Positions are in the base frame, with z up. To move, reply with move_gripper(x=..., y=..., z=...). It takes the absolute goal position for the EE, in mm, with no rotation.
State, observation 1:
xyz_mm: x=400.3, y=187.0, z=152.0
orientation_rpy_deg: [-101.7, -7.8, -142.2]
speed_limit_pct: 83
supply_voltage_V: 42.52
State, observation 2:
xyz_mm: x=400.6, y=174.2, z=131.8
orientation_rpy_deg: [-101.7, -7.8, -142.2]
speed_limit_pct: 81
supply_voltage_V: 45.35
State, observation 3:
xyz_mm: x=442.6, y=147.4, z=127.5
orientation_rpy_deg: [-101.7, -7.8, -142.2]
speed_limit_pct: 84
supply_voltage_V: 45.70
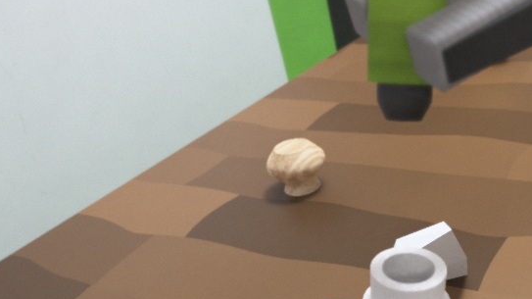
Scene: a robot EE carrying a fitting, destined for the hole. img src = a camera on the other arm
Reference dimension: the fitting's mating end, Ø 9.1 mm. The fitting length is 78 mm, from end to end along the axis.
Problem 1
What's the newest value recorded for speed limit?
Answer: 84%

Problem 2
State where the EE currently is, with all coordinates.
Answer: x=442.6, y=147.4, z=127.5

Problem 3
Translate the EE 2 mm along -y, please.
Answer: move_gripper(x=442.6, y=145.4, z=127.5)
